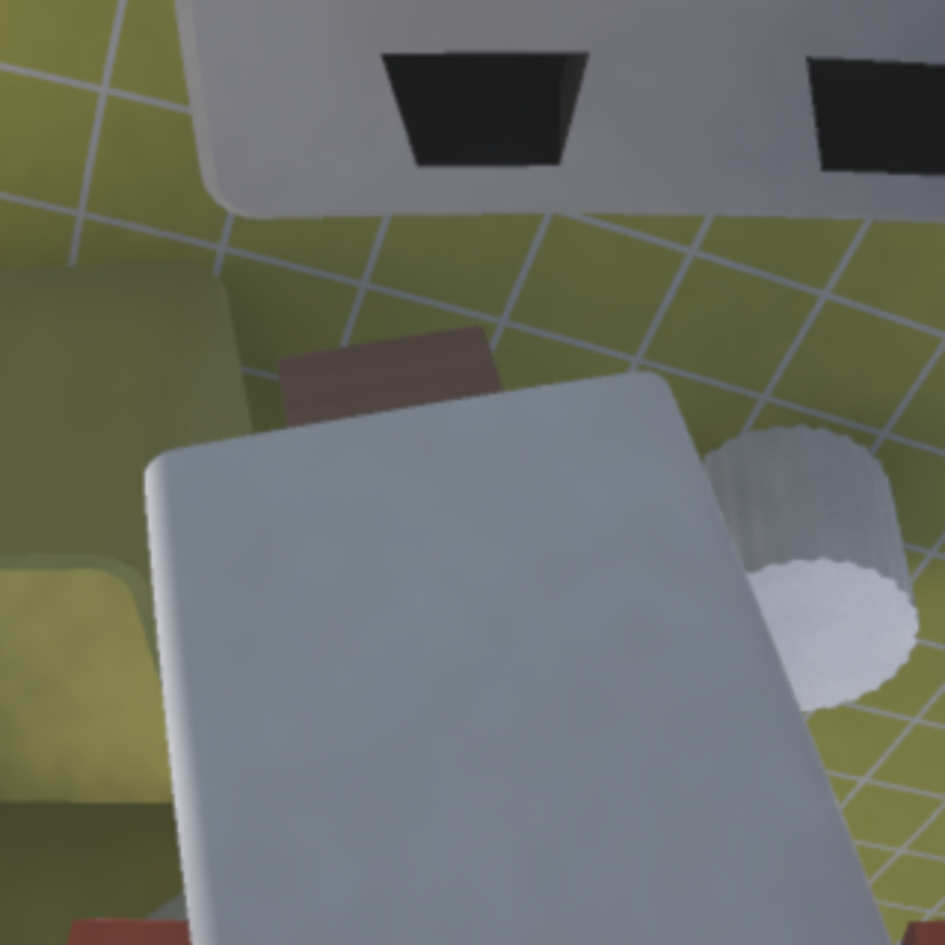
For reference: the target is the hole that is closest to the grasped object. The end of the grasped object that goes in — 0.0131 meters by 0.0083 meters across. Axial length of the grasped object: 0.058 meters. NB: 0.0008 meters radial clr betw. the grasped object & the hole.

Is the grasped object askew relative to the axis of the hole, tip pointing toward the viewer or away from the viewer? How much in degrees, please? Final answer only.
toward, 2 degrees
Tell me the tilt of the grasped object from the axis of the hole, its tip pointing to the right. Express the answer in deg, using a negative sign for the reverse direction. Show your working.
Tip at [384, 386]
30 mm back along its center line: [477, 771]
If it were straight, that would be at [340, 764]
The difference has a component of 137.7 px to the right
At about 19.31 px/mm, that's 137.7 / 19.31 = 7.1 mm
Its back end leans asin(7.1 / 30) = 14° that way, so its tip points to the left
=> -14
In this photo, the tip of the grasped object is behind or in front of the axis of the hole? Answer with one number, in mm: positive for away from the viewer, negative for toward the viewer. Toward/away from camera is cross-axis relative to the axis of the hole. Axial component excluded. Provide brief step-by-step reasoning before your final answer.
Tip at [384, 386], hole at [486, 110]
Gap along the axis ≈ 23.6 mm
Pushed straight in, it lands at [410, 190]
Its miss has a component of 86.6 px away from the viewer
Scale that way ≈ 11.28 px/mm
Offset = 86.6 / 11.28 = 7.7 mm
=> 7.7
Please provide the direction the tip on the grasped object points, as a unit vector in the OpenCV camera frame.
[-0.23, -0.78, 0.59]
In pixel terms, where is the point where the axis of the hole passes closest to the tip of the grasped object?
[473, 299]
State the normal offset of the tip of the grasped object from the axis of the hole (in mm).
9.2 mm
